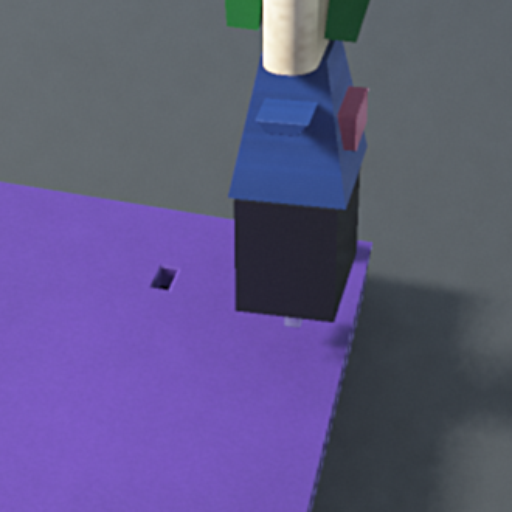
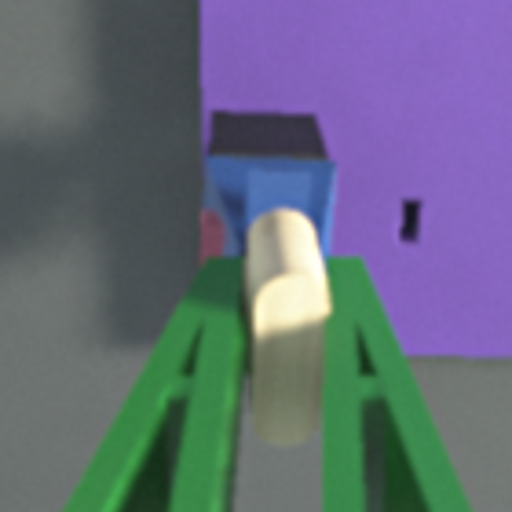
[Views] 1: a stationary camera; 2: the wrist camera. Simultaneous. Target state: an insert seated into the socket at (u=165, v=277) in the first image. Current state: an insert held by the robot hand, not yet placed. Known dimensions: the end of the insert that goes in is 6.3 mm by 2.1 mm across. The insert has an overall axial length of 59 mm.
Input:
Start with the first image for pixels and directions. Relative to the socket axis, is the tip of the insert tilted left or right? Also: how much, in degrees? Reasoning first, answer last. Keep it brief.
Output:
Tip at (296, 315)
30 mm back along its center line: (299, 126)
If it were straight, that would be at (324, 120)
The difference has a component of 24.5 px left
At about 7.72 px/mm, that's 24.5 / 7.72 = 3.2 mm
Its rear end leans asin(3.2 / 30) = 6° that way, so its tip points right
=> 6 deg right

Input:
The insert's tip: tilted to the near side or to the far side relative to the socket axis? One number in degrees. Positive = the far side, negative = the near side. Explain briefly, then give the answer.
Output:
Tip at (296, 315)
30 mm back along its center line: (299, 126)
If it were straight, that would be at (324, 120)
The difference has a component of 6.9 px to the near side
At about 3.14 px/mm, that's 6.9 / 3.14 = 2.2 mm
Its rear end leans asin(2.2 / 30) = 4° that way, so its tip points to the far side
=> +4

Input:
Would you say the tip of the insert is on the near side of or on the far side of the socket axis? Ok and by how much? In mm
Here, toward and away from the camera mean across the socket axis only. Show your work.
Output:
The first image: tip at (296, 315), socket at (165, 277)
The second image: tip at (257, 163), socket at (409, 222)
Let g be the gap along the axis, d the offset away from the first image's camera, and s the offset to the right in the first image
s ≈ 19.7 mm
In the first image it looks -3.9 mm out along the axis: 0.87 g + 0.5 d - 0.02 s = -3.9
In the second image it looks -10.5 mm out along the axis: 0.45 g + 0.89 d - 0.03 s = -10.5
Solving: g = 3.3 mm, d = -12.8 mm
=> 12.8 mm to the near side
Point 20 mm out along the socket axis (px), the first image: (175, 157)
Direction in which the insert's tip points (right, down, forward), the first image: [0.07, 0.79, 0.61]
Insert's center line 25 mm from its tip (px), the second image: (268, 231)
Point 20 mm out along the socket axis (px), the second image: (417, 291)
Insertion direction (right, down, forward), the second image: [0.02, -0.50, 0.87]
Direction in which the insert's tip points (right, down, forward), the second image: [-0.08, -0.42, 0.90]
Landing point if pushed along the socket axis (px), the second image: (258, 153)
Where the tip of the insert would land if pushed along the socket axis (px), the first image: (294, 335)

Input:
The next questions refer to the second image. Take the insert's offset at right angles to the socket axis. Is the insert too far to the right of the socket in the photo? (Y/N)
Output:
N

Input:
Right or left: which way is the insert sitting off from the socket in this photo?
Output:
left
